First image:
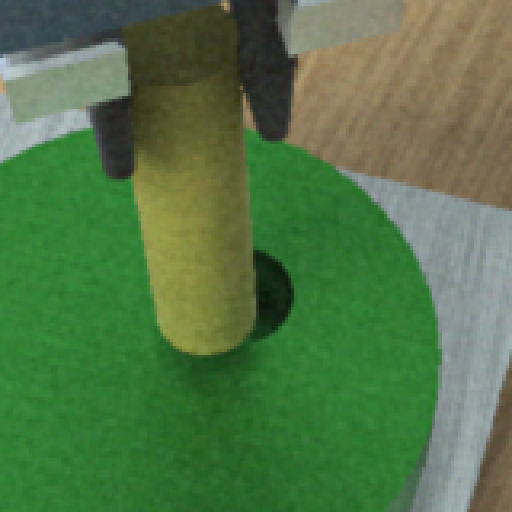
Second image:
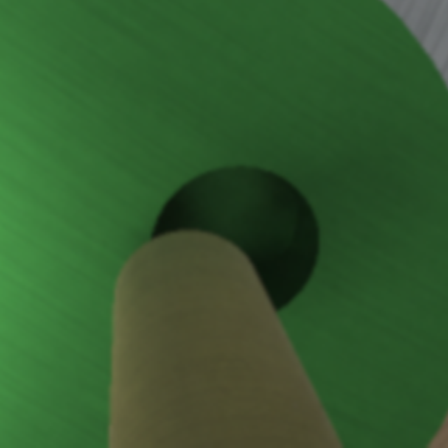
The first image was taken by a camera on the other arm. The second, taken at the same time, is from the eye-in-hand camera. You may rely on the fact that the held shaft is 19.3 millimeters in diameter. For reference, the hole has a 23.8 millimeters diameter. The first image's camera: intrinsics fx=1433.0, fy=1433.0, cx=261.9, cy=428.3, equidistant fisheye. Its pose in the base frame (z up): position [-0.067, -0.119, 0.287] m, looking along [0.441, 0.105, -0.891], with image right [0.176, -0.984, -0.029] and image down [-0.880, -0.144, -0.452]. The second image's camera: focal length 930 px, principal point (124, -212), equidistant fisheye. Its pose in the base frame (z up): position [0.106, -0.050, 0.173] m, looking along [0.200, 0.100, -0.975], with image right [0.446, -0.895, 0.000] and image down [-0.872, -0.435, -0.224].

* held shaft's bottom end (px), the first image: (206, 311)
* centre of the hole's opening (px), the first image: (234, 294)
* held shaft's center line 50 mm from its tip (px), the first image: (187, 153)
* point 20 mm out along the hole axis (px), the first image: (230, 238)
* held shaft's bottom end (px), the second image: (187, 297)
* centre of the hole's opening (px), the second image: (235, 247)
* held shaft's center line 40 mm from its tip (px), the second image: (214, 424)
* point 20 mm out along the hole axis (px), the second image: (255, 289)
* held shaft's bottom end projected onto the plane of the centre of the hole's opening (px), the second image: (184, 285)
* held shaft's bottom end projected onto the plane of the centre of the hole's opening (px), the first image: (208, 326)

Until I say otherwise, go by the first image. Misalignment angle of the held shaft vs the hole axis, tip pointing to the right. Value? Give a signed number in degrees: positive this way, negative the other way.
0

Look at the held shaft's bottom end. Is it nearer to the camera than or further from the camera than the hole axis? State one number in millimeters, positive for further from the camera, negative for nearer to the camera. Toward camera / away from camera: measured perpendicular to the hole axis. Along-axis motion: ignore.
-6.8

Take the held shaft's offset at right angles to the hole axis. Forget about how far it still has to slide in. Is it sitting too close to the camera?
Yes

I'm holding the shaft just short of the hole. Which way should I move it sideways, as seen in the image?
Right.
